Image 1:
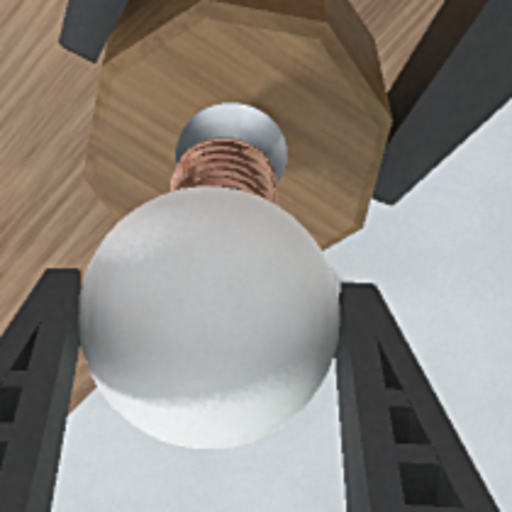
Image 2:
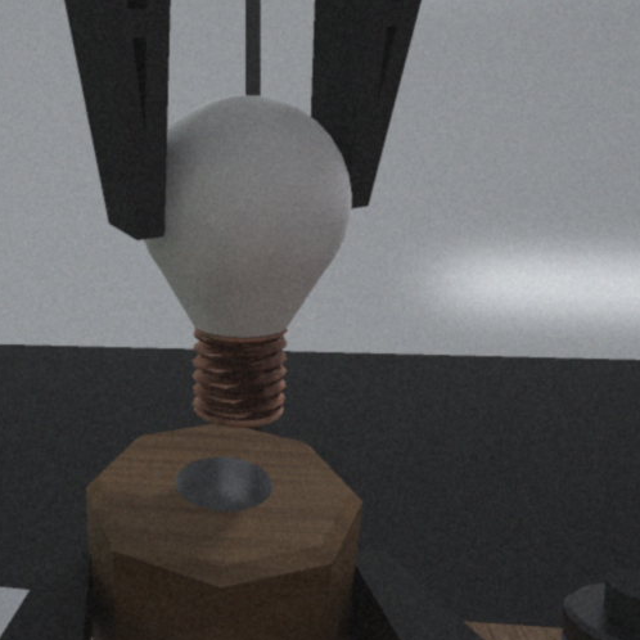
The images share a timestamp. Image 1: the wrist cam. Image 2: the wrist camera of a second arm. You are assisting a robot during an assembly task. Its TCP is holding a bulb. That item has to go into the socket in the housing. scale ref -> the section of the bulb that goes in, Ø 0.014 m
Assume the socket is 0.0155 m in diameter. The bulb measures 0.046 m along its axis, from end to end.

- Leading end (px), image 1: [225, 181]
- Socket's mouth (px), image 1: [231, 155]
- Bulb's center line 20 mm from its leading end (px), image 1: [215, 263]
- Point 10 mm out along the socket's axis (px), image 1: [230, 185]
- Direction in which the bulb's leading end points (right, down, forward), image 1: [0.10, -0.54, 0.84]
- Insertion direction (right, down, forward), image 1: [0.05, -0.46, 0.89]
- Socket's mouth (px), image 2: [223, 482]
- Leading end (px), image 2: [238, 410]
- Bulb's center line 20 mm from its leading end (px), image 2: [240, 283]
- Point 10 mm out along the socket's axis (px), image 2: [225, 428]
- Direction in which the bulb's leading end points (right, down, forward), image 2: [0.02, 0.96, 0.28]
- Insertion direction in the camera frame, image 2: [0.02, 0.93, 0.37]
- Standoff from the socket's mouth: 1.39 cm
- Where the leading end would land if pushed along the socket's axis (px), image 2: [235, 488]
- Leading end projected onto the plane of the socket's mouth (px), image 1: [226, 140]
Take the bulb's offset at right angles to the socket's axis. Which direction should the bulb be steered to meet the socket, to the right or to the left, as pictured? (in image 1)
It should be steered to the right.
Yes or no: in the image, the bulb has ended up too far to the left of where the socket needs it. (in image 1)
Yes
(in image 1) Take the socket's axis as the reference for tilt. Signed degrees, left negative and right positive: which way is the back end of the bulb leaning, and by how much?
-2°
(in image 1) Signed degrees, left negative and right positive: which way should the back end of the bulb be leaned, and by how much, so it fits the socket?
+2°
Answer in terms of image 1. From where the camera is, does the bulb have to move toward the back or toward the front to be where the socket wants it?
back
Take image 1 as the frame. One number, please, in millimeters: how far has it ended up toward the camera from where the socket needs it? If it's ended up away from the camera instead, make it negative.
+2.3 mm
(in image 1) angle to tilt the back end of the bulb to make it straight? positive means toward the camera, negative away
+5°
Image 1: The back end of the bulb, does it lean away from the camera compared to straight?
Yes
